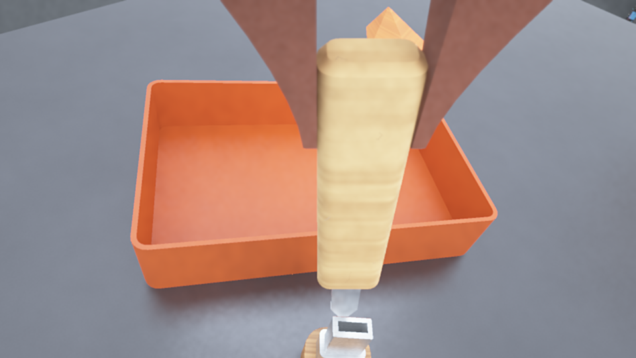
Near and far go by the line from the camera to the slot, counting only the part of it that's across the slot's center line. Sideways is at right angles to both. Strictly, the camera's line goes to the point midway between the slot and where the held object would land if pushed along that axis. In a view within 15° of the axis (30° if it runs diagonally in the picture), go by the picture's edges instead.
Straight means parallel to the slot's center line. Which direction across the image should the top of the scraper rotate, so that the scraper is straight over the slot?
Right
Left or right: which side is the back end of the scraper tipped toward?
Left
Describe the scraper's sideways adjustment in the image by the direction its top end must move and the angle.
Right, 9°
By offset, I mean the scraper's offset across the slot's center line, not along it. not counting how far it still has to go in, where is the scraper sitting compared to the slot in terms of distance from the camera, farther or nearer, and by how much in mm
farther, 1.5 mm
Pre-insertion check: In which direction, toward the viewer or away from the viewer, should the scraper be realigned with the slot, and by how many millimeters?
Toward the viewer, 1.5 mm
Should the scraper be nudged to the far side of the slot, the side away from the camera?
No
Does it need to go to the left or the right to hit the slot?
right
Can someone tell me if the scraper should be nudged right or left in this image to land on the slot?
It should be nudged right.
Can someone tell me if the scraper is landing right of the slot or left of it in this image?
It's landing left of it.
